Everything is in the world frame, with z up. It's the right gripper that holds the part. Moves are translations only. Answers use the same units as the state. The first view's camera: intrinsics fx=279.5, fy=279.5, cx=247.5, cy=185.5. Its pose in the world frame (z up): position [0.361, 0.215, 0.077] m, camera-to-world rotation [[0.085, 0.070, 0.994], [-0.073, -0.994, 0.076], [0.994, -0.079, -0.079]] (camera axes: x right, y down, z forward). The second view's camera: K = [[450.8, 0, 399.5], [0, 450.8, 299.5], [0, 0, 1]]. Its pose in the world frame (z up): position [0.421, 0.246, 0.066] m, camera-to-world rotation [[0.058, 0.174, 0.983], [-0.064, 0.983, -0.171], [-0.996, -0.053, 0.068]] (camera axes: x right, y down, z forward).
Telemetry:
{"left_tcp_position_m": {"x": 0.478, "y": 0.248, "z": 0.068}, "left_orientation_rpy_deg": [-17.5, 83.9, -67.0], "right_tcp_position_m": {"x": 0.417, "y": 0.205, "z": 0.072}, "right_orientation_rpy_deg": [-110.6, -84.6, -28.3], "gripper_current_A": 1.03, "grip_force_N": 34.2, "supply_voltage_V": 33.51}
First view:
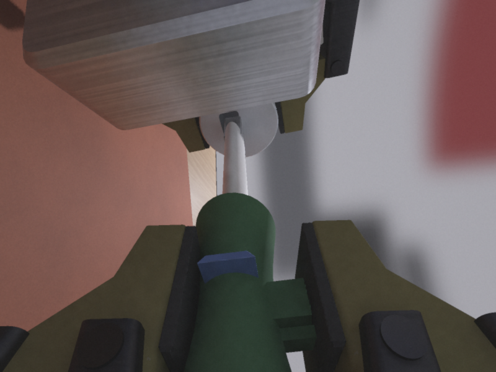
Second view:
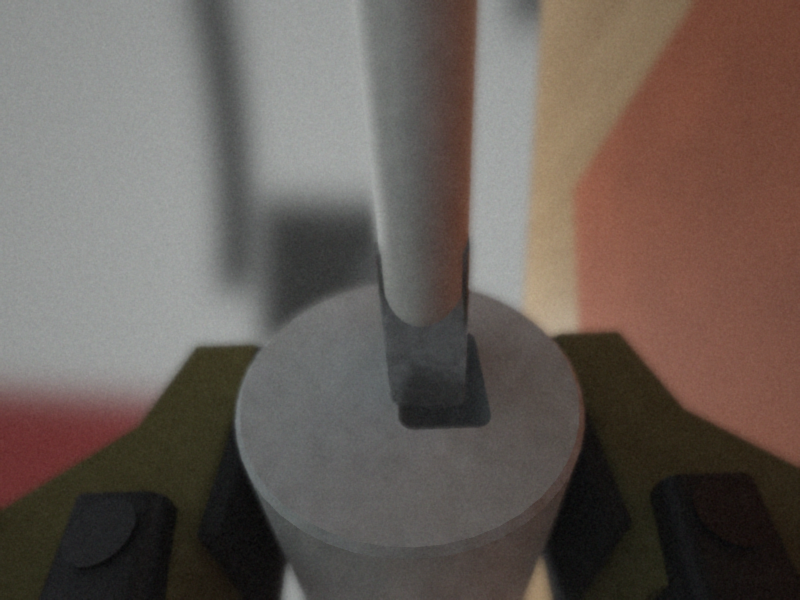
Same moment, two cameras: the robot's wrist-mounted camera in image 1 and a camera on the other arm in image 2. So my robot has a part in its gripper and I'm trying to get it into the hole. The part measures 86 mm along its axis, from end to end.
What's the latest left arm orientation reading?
[-17.5, 83.9, -67.0]

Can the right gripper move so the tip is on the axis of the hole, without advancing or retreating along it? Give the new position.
{"x": 0.416, "y": 0.206, "z": 0.071}
